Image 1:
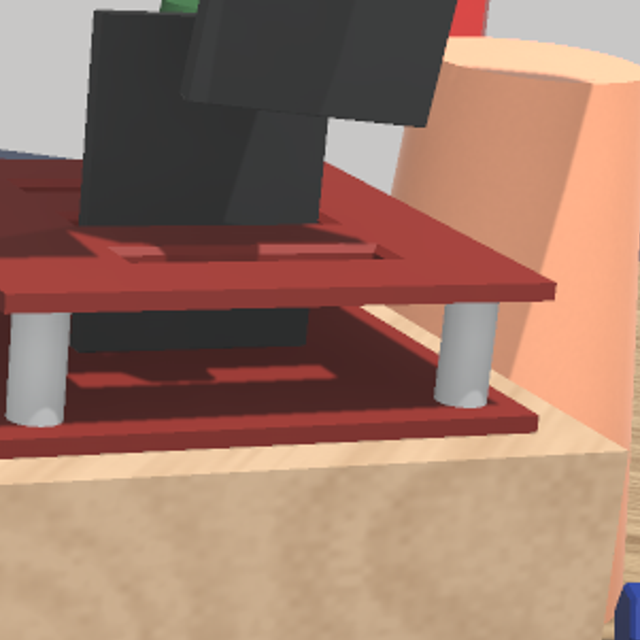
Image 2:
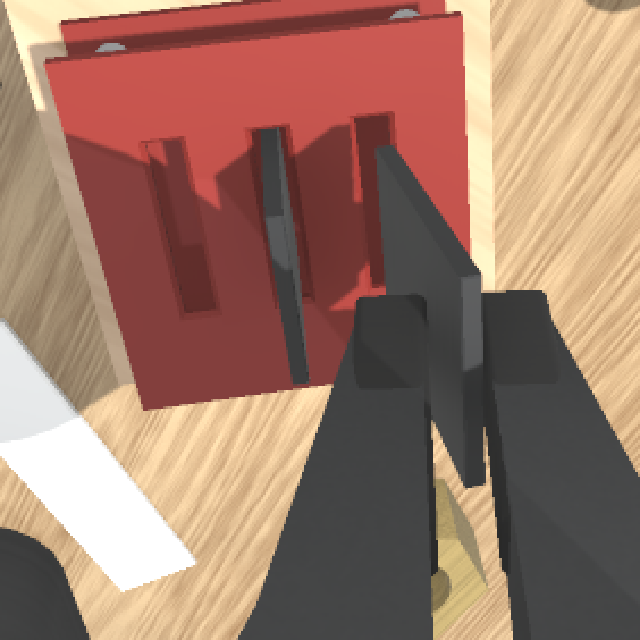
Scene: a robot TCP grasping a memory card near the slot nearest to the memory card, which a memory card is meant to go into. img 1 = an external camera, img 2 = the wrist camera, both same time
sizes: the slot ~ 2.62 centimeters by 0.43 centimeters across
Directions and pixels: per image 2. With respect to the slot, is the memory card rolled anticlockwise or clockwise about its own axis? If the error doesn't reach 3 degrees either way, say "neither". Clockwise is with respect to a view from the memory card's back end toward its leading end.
neither
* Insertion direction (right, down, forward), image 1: [-0.11, 0.93, 0.35]
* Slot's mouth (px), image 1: x=258, y=253
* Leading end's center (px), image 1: x=304, y=112
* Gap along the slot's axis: 13.0 mm
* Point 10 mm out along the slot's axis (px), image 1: x=268, y=145
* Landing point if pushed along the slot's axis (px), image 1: x=291, y=252
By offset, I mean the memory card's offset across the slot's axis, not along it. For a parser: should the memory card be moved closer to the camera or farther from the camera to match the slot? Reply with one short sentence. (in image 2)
It should be moved farther from the camera.
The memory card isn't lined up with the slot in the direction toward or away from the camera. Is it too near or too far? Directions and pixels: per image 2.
Too near
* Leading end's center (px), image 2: x=390, y=238
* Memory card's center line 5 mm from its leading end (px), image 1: x=317, y=59
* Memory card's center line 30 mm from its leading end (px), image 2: x=467, y=377
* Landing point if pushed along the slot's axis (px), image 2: x=377, y=186
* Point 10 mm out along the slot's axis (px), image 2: x=389, y=248
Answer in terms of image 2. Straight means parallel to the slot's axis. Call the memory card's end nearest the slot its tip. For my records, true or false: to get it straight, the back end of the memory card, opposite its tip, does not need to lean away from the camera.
False
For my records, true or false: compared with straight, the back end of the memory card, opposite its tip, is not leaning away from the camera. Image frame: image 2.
True
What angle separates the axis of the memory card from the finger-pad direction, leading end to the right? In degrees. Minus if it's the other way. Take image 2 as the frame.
-14
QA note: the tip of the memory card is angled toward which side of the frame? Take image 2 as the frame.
Left
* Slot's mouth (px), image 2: x=380, y=208
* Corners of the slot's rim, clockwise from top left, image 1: x=116, y=248, x=374, y=245, x=395, y=257, x=134, y=261
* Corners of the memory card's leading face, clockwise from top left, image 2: x=374, y=146, x=392, y=143, x=403, y=321, x=387, y=324
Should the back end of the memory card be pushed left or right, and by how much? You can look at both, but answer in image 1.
Left, 7°
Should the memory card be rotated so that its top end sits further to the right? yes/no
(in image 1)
no
